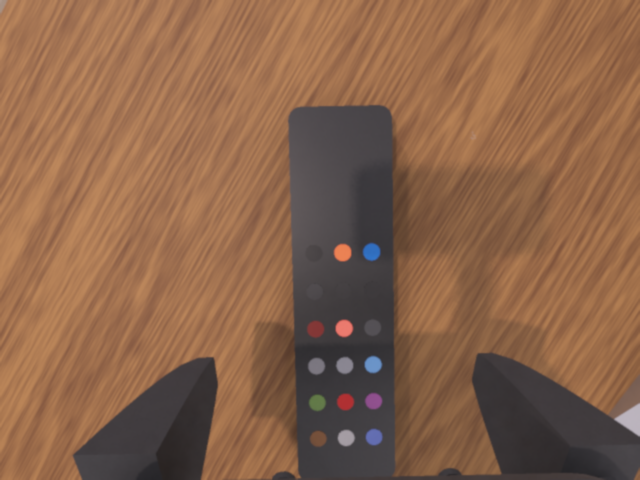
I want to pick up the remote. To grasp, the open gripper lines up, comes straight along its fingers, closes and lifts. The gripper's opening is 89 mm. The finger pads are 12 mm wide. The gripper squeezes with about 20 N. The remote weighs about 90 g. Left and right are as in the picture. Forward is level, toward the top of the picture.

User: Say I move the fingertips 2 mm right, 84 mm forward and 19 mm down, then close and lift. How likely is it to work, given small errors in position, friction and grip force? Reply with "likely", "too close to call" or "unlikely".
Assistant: unlikely

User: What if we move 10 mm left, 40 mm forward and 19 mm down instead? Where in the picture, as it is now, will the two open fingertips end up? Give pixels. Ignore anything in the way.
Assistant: (199, 248) and (431, 245)
